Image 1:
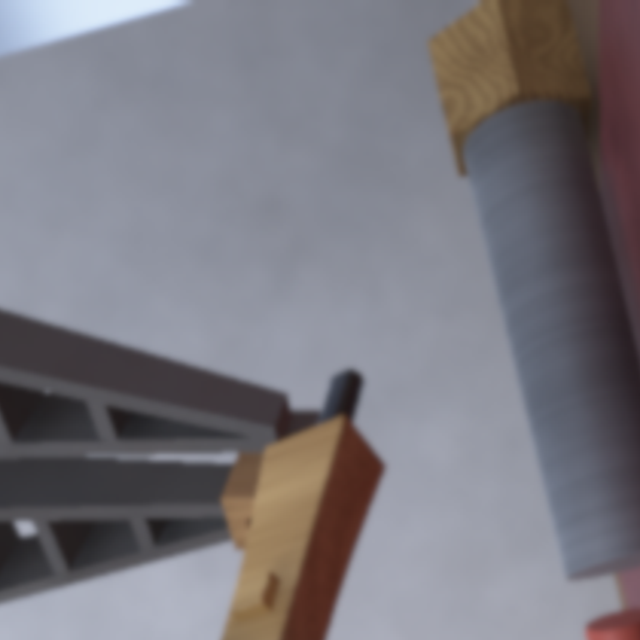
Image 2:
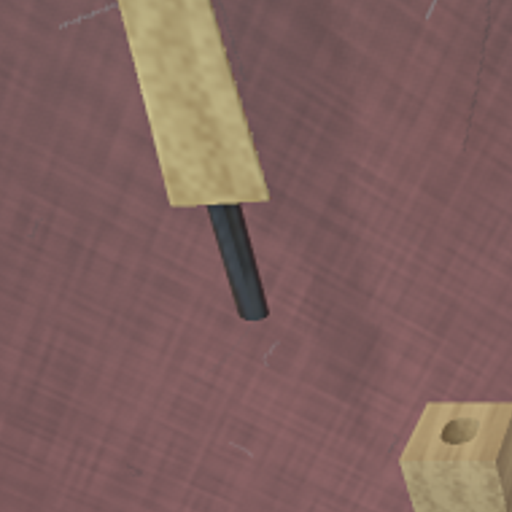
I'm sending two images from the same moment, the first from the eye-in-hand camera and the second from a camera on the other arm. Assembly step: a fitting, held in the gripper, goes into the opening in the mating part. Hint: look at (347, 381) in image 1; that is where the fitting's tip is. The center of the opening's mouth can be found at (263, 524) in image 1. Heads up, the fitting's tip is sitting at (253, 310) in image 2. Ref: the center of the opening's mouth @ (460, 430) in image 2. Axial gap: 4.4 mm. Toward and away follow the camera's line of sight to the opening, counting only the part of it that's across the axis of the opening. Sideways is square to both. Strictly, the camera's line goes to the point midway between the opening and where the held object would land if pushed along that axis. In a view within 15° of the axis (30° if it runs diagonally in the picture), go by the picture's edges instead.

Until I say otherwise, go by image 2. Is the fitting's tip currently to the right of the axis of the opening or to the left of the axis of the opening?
Left
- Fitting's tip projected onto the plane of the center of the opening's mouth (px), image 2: (267, 349)
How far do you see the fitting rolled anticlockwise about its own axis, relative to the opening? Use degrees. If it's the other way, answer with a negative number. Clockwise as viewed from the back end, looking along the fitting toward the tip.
26
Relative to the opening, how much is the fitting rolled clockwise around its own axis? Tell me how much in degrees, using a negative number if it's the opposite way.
-26
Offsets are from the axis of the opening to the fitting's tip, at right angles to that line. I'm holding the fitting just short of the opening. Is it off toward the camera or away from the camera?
It's off away from the camera.
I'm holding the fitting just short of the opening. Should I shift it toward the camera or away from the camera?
I should shift it toward the camera.
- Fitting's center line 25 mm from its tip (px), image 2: (180, 50)
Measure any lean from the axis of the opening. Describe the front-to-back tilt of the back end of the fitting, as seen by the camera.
Leaning toward the camera
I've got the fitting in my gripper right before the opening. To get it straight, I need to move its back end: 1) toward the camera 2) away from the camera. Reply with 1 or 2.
2
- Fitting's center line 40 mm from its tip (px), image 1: (276, 631)
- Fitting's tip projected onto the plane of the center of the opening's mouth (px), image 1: (352, 362)
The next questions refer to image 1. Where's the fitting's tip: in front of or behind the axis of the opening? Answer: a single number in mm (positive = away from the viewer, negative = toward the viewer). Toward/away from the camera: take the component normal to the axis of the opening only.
-29
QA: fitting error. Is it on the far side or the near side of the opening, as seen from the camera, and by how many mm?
Near side, 29 mm
